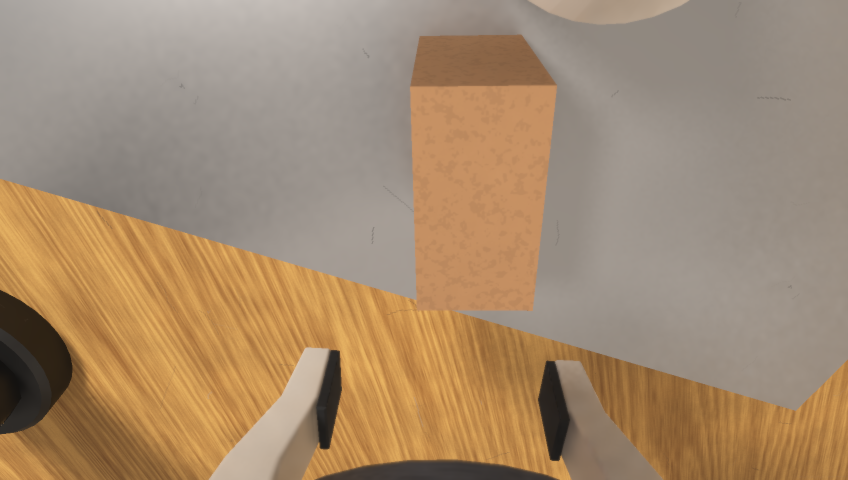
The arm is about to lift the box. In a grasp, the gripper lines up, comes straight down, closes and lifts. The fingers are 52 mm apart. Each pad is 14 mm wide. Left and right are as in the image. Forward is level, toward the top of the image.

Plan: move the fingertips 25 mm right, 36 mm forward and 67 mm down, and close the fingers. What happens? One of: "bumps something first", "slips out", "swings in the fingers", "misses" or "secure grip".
bumps something first
